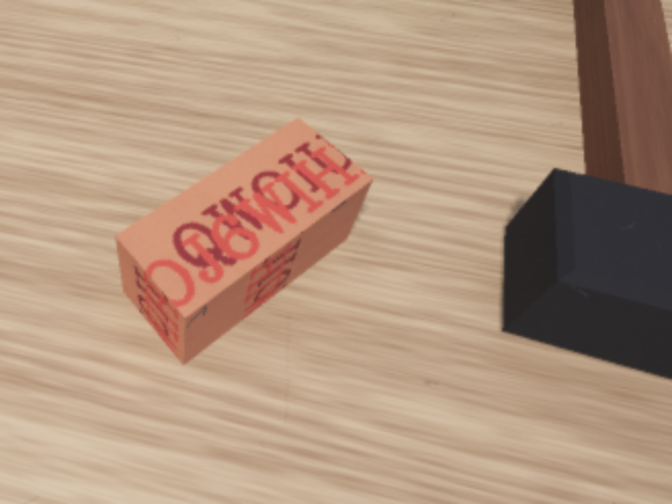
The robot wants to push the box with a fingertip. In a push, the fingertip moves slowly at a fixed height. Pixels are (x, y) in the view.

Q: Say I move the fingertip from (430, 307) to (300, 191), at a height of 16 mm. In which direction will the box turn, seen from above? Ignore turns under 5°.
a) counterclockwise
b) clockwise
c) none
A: a
